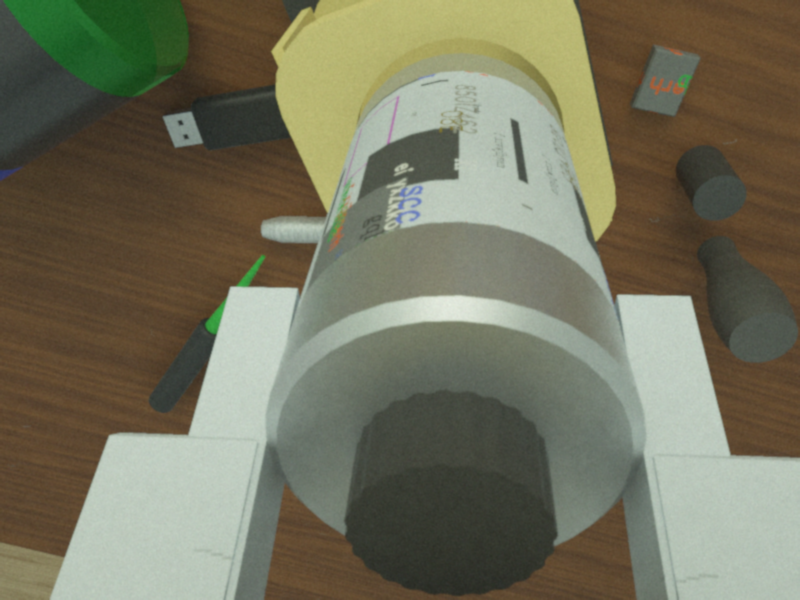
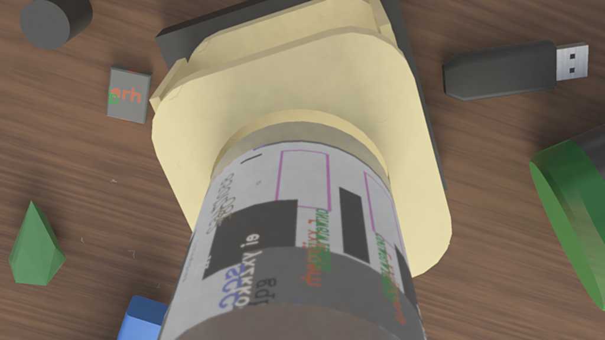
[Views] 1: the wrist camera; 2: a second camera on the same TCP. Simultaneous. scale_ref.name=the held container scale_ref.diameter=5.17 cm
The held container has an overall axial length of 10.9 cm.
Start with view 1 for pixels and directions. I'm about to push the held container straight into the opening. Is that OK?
Yes. It's lined up and straight, so push it straight in.
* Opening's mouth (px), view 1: (458, 144)
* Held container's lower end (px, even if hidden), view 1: (457, 156)
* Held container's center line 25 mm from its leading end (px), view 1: (456, 205)
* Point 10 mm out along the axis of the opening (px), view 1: (458, 161)
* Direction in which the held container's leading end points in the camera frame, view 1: [0.08, -0.59, 0.81]
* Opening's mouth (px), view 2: (299, 194)
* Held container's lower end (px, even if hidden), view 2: (299, 204)
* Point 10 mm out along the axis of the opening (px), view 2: (299, 211)
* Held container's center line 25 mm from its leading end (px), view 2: (297, 253)
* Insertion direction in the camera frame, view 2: [0.02, -0.44, 0.90]
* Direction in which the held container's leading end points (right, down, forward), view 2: [0.02, -0.44, 0.90]
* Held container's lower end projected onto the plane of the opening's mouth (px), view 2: (300, 193)
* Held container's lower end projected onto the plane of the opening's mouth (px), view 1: (457, 146)

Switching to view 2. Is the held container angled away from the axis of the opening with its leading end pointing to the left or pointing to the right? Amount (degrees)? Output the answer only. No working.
0.0°
